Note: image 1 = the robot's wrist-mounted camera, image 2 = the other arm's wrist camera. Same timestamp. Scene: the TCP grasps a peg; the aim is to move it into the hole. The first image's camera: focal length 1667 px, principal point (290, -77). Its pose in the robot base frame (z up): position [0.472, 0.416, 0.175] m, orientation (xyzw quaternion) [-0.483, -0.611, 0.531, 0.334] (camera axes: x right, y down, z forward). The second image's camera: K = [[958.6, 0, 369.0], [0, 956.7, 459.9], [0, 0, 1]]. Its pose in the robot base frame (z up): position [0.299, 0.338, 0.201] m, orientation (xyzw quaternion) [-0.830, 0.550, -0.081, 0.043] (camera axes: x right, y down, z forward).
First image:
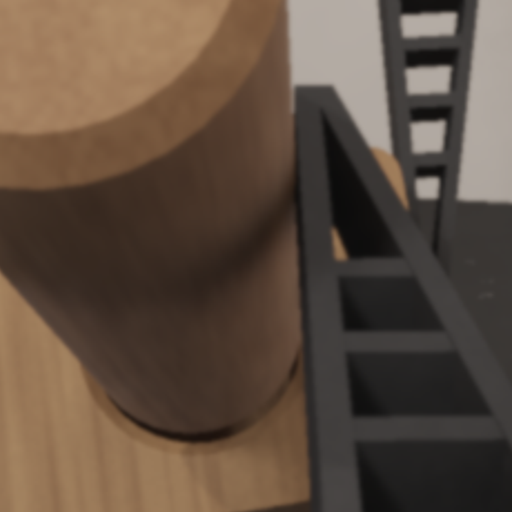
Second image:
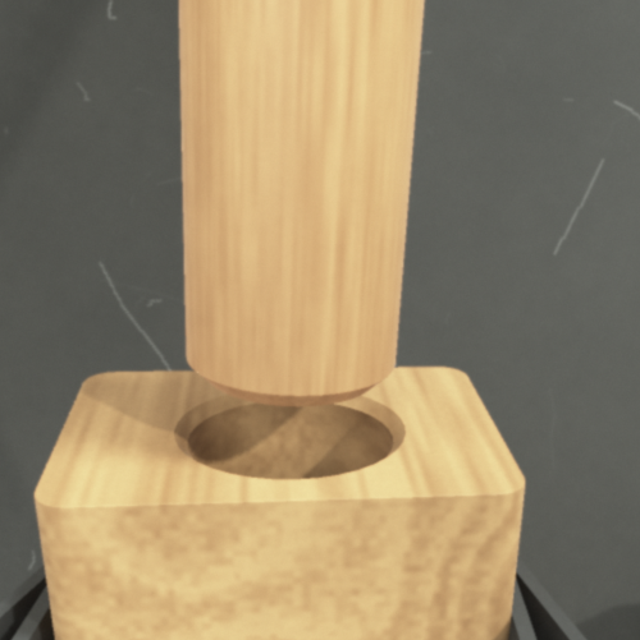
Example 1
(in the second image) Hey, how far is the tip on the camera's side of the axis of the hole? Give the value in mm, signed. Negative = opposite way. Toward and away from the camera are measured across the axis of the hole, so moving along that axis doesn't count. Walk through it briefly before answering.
Tip at (291, 373), hole at (290, 428)
Gap along the axis ≈ 6.5 mm
Pushed straight in, it lands at (291, 427)
Its miss has a component of 0.7 px away from the camera
Scale that way ≈ 3.55 px/mm
Offset = 0.7 / 3.55 = 0.2 mm
So: -0.2
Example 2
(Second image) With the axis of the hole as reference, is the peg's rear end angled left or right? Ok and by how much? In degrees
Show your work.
Tip at (291, 373)
30 mm back along its center line: (299, 84)
If it were straight, that would be at (287, 83)
The difference has a component of 12.5 px right
At about 10.35 px/mm, that's 12.5 / 10.35 = 1.2 mm
Its rear end leans asin(1.2 / 30) = 2° that way, so its tip points left
So: 2 degrees right
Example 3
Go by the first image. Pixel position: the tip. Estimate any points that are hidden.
(193, 322)
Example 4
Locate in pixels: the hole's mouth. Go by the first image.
(196, 330)
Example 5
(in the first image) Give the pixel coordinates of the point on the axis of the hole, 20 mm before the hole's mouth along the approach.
(191, 296)
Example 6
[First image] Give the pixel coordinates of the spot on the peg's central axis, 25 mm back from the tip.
(175, 276)
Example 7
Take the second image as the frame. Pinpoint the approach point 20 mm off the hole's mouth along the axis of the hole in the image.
(288, 252)
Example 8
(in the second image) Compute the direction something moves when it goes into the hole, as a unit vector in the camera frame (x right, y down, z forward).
[-0.02, 0.90, 0.43]
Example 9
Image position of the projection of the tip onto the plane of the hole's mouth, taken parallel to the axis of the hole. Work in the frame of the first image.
(195, 332)
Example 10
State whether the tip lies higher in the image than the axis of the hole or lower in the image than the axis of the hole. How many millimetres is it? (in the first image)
0.2 mm lower
